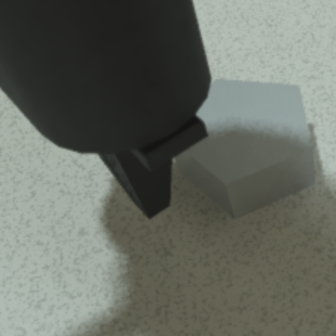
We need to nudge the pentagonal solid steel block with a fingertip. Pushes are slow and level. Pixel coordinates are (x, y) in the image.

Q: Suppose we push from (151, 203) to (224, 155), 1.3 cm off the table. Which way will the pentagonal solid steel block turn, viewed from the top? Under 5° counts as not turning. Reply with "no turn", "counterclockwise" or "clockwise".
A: no turn

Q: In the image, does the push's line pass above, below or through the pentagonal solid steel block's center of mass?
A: Through it

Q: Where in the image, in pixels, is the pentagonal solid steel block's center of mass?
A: (248, 143)

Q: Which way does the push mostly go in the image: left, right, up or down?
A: right
